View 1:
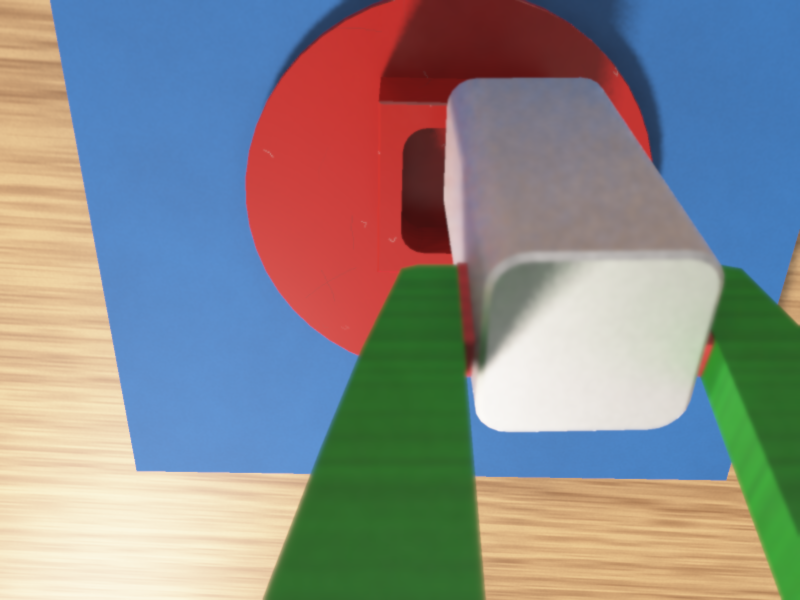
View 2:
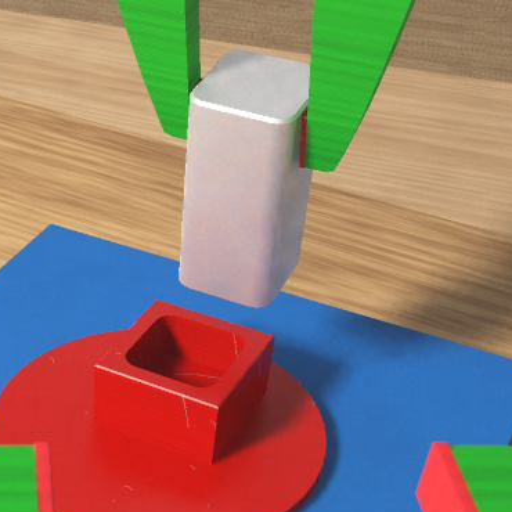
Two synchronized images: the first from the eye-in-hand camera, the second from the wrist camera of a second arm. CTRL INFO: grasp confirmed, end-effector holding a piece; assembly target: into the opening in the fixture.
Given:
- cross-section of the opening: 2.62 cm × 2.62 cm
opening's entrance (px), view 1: (468, 194)
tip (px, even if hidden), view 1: (521, 151)
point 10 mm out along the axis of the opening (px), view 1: (472, 213)
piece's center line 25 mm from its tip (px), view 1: (548, 225)
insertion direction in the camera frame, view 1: [0.00, -0.48, 0.87]
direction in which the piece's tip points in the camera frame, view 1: [-0.03, -0.57, 0.82]
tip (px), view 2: (238, 270)
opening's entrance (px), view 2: (185, 349)
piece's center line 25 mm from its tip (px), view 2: (247, 189)
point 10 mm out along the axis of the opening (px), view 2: (188, 318)
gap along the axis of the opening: 18.4 mm
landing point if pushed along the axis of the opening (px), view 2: (231, 328)
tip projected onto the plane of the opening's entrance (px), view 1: (507, 120)

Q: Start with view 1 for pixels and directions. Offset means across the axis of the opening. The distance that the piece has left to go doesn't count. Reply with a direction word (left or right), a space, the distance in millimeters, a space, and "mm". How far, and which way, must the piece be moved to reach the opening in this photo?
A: left 11.3 mm

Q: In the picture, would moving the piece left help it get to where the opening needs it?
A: Yes

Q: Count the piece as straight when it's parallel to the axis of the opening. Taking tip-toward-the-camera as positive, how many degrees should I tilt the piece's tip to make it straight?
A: -6 degrees

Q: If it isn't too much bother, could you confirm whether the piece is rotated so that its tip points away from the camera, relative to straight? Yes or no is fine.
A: No

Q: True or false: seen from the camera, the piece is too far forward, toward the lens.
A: True

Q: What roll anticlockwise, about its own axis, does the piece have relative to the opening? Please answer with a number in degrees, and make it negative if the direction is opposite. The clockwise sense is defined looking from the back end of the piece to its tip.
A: 1
